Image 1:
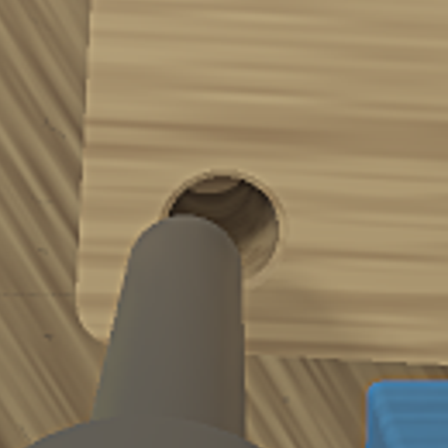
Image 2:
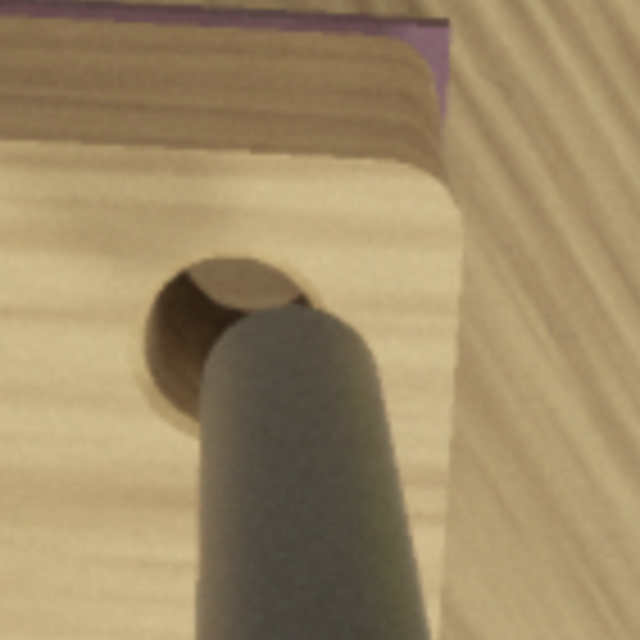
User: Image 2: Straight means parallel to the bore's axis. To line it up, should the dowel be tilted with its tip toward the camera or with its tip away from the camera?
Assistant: Tilt it 3° with its tip away from the camera.

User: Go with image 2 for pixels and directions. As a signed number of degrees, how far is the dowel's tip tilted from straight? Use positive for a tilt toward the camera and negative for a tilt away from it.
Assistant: +3°

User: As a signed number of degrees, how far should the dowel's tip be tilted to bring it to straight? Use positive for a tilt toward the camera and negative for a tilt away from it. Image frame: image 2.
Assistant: -3°

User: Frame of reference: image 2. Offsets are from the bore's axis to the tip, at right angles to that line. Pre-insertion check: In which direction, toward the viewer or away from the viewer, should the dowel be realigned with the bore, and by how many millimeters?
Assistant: Away from the viewer, 0.7 mm

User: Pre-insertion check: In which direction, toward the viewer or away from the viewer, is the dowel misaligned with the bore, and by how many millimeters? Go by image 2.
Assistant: Toward the viewer, 0.7 mm

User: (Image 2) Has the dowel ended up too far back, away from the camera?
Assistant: No

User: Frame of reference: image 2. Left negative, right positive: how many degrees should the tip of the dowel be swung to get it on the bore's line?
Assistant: 4°

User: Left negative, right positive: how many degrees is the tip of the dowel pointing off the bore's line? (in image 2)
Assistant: -4°

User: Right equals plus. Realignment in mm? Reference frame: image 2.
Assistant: -3.9 mm

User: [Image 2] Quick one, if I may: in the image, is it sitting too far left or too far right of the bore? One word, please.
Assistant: right
